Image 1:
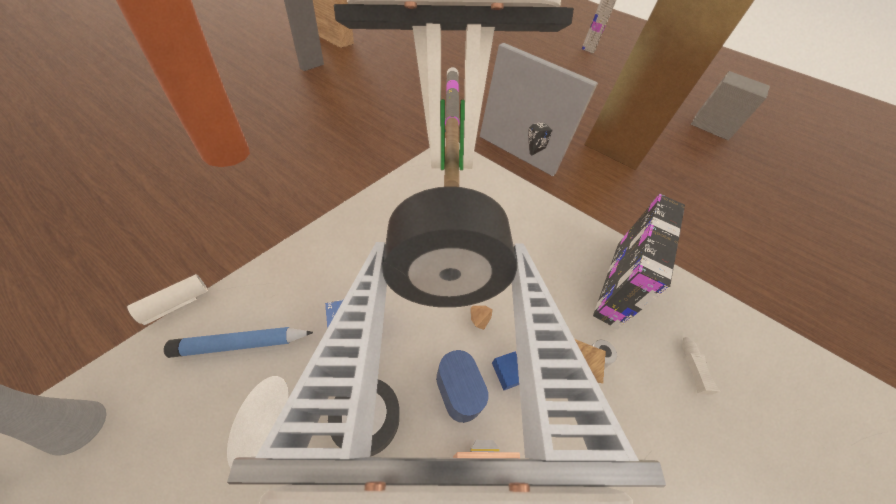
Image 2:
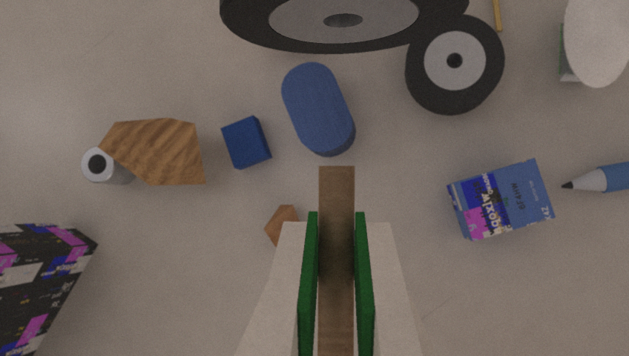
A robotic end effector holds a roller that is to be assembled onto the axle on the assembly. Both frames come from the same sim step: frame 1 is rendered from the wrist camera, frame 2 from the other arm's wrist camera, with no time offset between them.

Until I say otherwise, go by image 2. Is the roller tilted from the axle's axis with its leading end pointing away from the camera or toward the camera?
Toward
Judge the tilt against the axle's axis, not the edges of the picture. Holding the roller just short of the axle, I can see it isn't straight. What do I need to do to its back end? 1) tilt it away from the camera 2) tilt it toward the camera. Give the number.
2
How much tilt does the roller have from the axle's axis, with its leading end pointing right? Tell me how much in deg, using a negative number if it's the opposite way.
2
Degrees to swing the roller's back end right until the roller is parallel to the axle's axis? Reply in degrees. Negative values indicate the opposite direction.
2
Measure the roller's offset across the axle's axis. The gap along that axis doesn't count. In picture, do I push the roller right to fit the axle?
No
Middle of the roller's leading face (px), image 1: [448, 231]
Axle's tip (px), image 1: [451, 186]
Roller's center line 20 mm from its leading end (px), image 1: [450, 270]
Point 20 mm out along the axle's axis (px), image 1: [451, 214]
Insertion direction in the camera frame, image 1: [0.01, -0.74, 0.68]
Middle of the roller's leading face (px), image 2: [343, 20]
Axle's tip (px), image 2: [336, 165]
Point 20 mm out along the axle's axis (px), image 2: [337, 69]
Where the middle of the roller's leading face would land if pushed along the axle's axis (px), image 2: [342, 165]
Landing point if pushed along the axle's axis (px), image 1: [449, 187]
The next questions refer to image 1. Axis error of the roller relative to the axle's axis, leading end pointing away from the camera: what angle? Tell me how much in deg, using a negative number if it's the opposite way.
-3
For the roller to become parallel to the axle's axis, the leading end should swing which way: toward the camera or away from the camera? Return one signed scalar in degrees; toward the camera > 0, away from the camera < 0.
-3
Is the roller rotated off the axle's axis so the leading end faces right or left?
Left
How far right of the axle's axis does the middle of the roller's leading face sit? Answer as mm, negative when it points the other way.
-1.1
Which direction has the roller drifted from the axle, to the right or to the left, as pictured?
It has drifted to the left.
